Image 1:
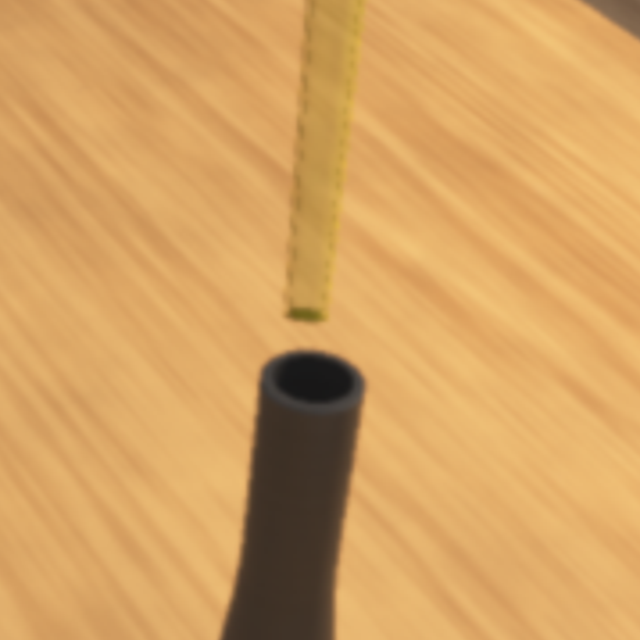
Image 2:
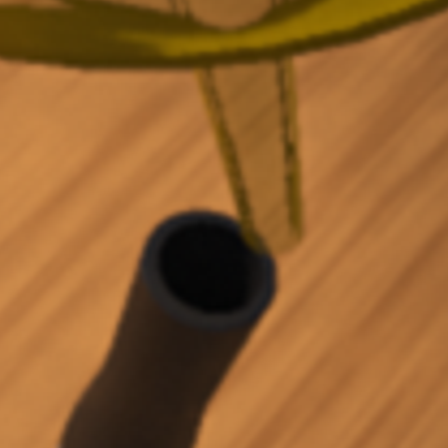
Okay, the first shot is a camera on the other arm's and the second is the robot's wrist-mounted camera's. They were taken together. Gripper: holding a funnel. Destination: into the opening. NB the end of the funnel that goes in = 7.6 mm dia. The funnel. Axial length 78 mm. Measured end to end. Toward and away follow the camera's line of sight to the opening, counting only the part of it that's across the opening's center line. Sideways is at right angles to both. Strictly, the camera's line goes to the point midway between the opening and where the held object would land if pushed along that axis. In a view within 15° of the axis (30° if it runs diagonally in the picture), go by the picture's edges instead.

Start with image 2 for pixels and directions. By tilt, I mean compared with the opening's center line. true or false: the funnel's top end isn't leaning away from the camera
true

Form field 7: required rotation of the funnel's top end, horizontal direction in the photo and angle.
Right, 14°

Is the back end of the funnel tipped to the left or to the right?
left

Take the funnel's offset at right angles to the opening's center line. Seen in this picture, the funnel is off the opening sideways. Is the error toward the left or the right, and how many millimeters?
Toward the right, 3.8 mm

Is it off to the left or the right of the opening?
right

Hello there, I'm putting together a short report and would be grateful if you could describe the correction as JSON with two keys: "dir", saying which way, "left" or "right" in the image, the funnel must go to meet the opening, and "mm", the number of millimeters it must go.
{"dir": "left", "mm": 3.8}
